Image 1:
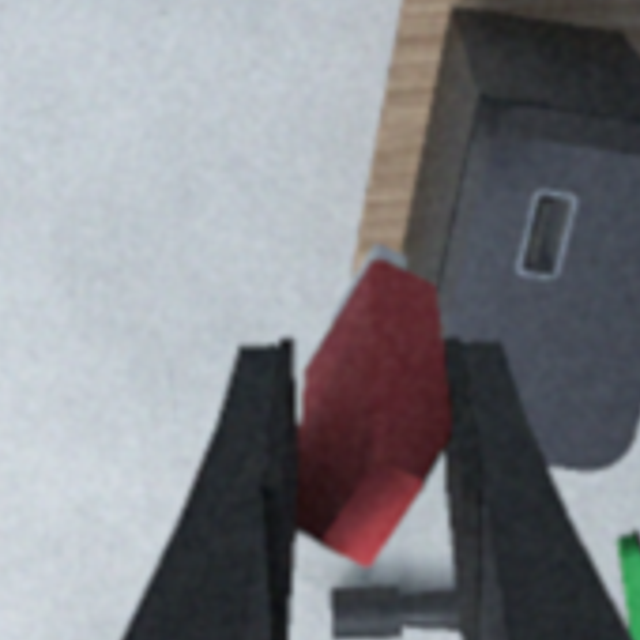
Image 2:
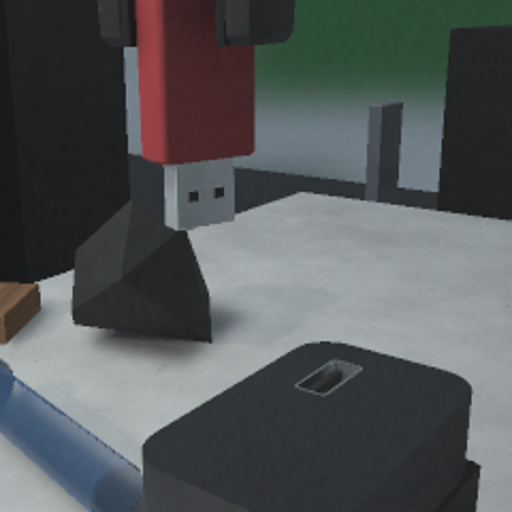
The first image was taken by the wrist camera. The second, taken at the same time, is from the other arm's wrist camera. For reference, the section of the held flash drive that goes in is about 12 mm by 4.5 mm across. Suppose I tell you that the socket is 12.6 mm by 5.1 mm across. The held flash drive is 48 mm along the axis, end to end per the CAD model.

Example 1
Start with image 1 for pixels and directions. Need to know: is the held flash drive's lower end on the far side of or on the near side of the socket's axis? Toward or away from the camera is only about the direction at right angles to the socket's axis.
Near side

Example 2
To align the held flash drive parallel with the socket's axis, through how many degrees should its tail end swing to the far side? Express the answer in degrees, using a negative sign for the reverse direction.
+0.4

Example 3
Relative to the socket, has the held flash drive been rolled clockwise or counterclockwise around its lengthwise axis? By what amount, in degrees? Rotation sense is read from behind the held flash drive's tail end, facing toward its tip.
Clockwise, 18.9°

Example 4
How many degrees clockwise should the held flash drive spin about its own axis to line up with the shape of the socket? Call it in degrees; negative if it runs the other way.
-18.9

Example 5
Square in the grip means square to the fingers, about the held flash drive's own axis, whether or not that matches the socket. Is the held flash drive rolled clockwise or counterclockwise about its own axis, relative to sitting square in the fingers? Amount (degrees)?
Clockwise, 29.6°
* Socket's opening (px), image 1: [546, 235]
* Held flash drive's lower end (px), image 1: [368, 285]
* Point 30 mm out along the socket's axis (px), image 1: [581, 335]
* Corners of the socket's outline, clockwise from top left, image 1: [538, 193], [573, 198], [553, 276], [519, 271]
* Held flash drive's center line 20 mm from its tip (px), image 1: [369, 363]
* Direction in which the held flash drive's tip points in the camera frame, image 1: [0.05, -0.37, 0.93]
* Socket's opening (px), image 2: [329, 377]
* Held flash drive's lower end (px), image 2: [200, 223]
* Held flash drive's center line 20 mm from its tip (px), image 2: [197, 110]
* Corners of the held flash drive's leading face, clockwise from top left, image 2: [165, 226], [221, 216], [235, 221], [178, 231]
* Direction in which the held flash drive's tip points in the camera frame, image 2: [0.02, 0.96, 0.28]
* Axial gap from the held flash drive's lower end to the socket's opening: 23 mm
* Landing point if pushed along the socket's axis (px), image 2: [202, 342]
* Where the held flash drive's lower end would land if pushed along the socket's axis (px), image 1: [365, 214]

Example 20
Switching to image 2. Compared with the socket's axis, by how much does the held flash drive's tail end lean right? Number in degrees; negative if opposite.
-0.5

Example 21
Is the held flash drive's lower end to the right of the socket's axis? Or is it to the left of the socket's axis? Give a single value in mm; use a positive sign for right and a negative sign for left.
-22

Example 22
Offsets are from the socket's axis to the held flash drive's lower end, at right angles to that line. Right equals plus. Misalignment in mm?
-22 mm
